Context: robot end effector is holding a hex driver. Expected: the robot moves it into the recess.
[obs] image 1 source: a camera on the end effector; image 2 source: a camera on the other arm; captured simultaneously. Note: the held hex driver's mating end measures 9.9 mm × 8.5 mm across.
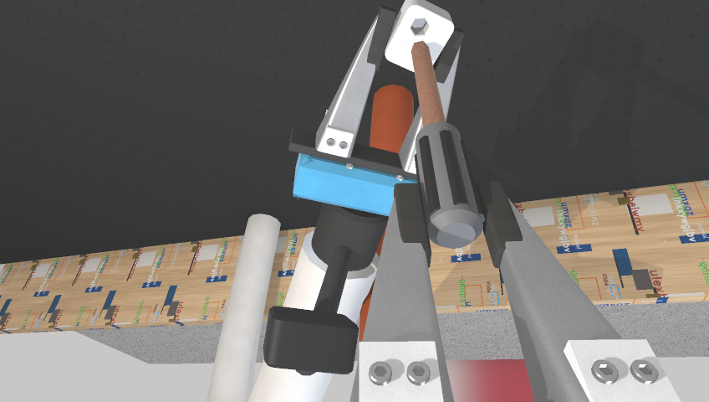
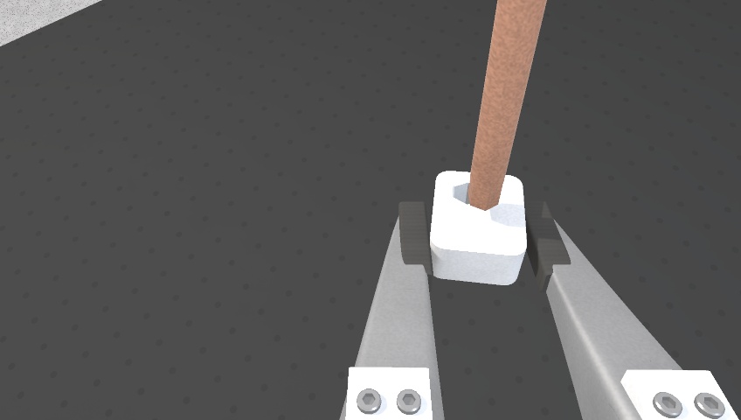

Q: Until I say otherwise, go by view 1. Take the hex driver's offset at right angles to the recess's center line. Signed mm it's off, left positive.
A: 2.9 mm
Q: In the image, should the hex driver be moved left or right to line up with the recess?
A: Right
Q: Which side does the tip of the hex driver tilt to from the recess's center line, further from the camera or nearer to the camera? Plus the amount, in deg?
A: Nearer, 1°
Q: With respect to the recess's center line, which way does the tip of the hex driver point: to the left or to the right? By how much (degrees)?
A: Right, 1°
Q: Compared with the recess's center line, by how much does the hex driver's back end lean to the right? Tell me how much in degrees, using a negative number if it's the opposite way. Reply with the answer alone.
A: -1
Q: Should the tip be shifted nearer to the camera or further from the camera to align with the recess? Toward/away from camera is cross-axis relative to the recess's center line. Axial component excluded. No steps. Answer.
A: Nearer
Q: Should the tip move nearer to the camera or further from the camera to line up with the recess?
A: Nearer
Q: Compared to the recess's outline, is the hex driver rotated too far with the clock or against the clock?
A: against
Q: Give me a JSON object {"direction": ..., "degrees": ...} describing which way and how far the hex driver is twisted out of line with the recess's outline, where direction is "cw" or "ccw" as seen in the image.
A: {"direction": "ccw", "degrees": 9}
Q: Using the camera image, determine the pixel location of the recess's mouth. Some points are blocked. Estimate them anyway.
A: (420, 27)
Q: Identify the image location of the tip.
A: (419, 48)
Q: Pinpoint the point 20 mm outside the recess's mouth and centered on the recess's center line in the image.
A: (423, 41)
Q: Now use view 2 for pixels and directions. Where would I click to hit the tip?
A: (482, 200)
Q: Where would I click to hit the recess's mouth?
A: (468, 191)
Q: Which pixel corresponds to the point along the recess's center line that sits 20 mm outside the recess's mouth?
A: (474, 145)
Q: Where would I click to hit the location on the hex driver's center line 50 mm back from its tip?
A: (511, 55)
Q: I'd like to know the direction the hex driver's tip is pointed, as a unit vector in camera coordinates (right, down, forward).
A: [0.05, 0.65, 0.76]
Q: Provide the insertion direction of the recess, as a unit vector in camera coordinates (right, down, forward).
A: [0.05, 0.67, 0.74]
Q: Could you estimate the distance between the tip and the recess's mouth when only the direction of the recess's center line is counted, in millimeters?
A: 5.6 mm
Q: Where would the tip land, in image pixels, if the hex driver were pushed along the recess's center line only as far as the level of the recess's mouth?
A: (480, 212)
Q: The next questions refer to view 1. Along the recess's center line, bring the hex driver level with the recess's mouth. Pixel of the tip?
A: (418, 44)
